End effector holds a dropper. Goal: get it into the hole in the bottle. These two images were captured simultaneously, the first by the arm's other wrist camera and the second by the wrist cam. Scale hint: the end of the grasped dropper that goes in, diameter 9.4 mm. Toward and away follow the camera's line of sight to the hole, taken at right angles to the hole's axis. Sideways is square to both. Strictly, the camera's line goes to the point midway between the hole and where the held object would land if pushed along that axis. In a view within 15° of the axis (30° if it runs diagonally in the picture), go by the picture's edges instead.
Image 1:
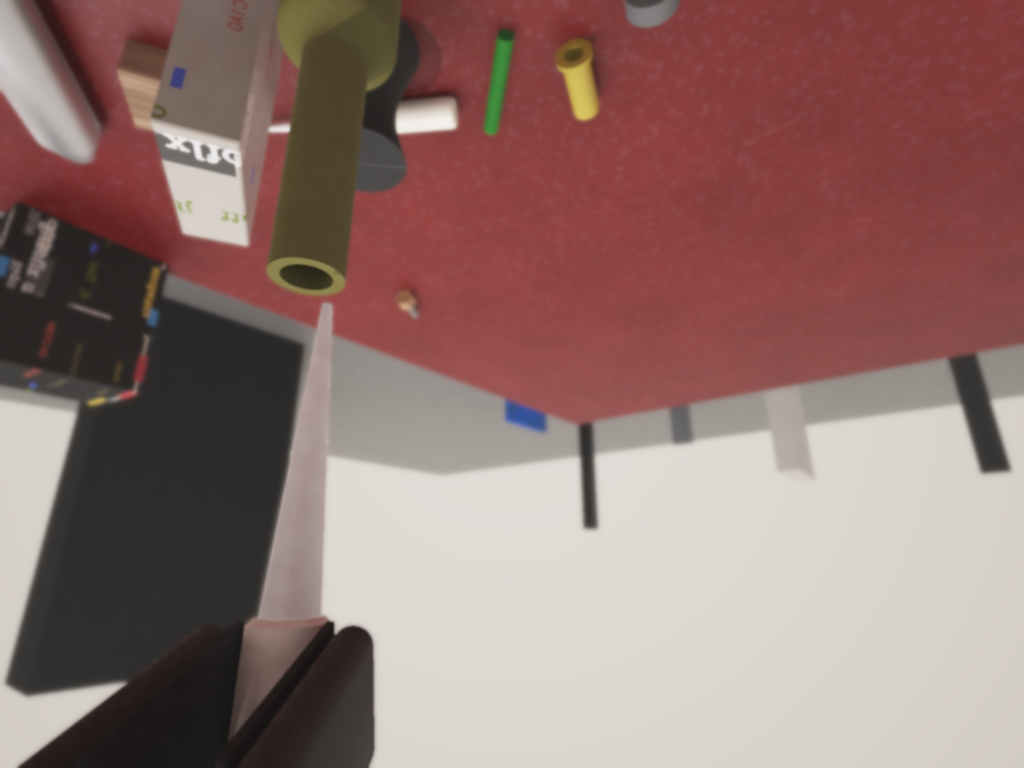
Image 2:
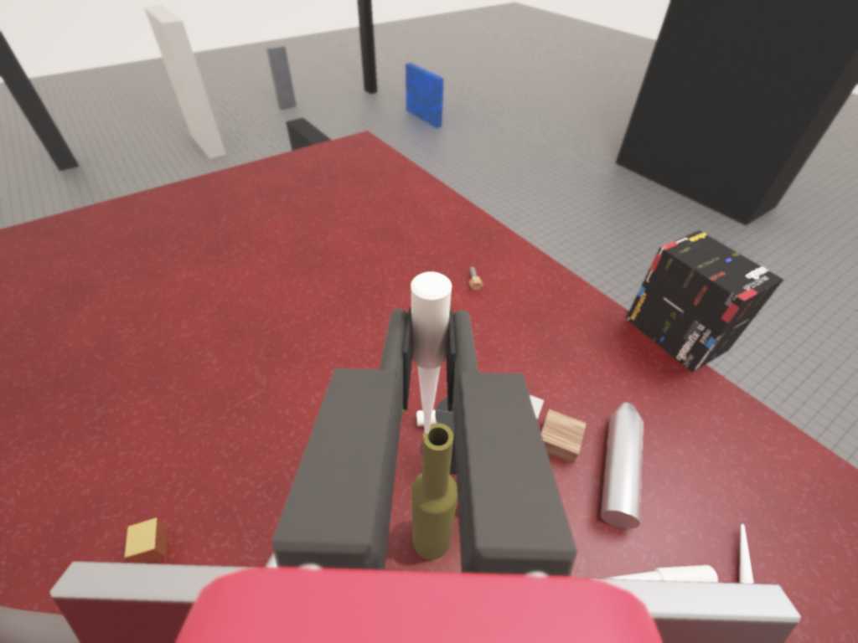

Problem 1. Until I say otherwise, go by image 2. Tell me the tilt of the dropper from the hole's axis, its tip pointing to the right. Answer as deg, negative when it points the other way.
0
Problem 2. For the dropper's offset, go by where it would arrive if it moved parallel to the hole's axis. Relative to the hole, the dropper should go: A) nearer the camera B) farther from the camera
B
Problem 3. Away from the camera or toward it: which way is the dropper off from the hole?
toward
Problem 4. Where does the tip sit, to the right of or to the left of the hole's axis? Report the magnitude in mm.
5.4 mm left
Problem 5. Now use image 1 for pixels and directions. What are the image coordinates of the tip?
(327,305)
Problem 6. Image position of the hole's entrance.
(306,277)
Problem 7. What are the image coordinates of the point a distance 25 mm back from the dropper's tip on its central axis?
(312,433)
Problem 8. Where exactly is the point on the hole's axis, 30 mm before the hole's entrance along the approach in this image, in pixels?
(286,425)
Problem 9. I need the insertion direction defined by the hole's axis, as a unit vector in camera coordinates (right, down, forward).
[0.00, -0.95, 0.32]
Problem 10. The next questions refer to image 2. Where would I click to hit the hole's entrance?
(438,436)
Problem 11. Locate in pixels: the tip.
(427,431)
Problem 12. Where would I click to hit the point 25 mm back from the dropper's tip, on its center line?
(427,401)
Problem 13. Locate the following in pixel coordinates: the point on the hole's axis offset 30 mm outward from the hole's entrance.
(440,401)
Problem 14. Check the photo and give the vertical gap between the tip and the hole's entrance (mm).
6.9
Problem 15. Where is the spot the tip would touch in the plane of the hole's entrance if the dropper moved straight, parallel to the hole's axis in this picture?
(426,439)
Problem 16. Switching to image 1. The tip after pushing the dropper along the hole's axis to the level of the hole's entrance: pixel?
(331,273)
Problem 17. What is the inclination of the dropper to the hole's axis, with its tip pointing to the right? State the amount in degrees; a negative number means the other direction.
0
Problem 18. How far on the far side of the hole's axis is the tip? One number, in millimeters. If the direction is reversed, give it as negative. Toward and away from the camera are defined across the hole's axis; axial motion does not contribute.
-3.6
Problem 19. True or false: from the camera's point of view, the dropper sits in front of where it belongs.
True
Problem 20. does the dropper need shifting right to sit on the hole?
no
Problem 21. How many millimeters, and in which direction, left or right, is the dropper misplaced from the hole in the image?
4.3 mm, right
